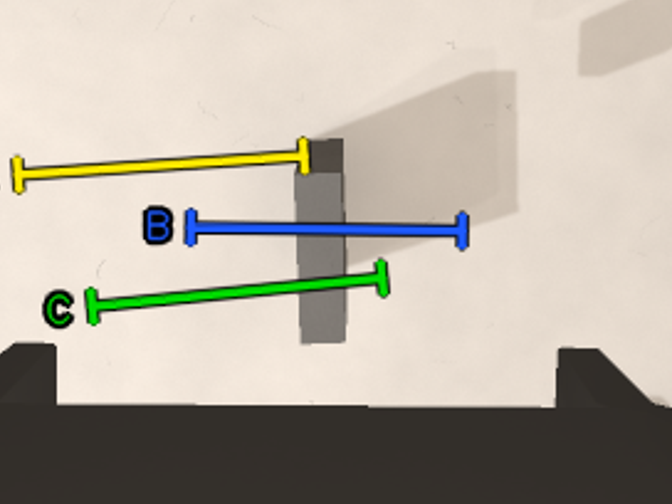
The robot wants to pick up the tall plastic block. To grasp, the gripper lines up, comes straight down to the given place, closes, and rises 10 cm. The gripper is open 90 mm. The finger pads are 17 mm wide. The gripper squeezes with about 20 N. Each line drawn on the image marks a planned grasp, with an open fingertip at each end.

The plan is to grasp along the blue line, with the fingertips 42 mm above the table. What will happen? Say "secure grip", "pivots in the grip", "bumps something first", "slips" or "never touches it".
secure grip
